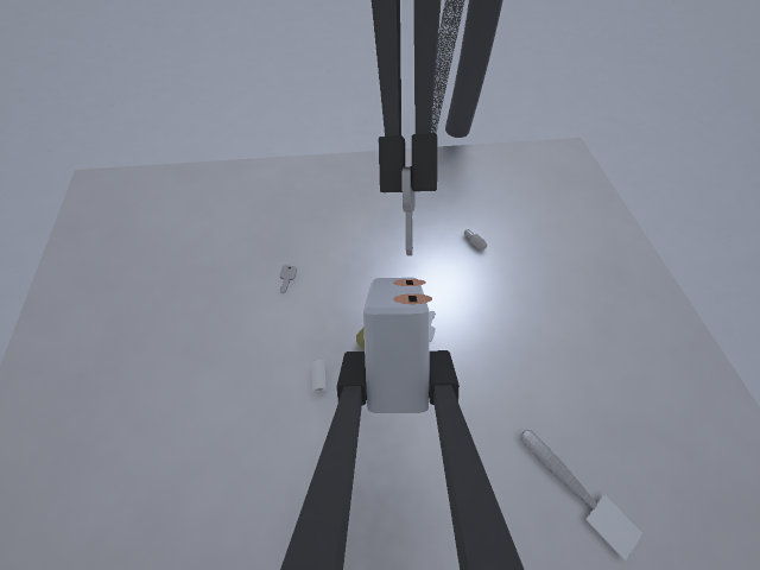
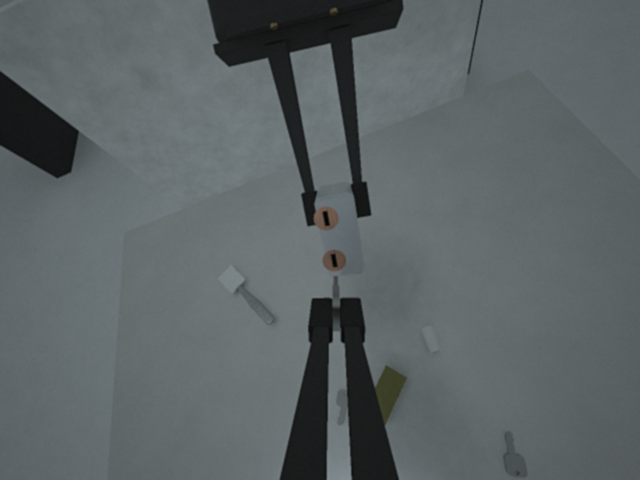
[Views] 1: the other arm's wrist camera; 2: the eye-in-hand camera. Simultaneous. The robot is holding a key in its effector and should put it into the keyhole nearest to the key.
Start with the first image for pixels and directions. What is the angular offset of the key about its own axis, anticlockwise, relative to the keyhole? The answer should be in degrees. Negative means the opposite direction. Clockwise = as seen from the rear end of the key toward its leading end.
-8.9

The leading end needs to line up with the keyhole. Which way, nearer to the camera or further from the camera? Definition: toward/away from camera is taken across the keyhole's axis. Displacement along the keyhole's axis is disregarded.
nearer

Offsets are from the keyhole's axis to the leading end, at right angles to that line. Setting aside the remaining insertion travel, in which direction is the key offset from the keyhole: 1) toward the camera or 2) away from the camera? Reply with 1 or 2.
2

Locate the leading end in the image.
(409, 255)

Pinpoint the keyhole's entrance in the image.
(409, 282)

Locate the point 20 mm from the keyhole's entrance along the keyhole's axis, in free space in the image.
(409, 237)

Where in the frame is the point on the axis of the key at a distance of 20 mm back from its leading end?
(409, 210)

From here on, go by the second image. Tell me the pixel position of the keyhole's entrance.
(334, 260)

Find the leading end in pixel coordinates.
(335, 280)

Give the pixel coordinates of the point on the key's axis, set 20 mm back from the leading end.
(336, 298)

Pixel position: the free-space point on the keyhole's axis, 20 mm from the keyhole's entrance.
(334, 275)

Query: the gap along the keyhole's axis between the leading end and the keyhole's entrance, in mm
11.0 mm

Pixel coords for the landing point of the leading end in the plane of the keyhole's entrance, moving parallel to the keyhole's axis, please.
(335, 271)

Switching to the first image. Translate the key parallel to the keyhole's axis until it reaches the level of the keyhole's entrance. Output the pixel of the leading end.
(409, 278)

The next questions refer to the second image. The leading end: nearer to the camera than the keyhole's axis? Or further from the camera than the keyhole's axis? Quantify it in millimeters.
further, 7.7 mm
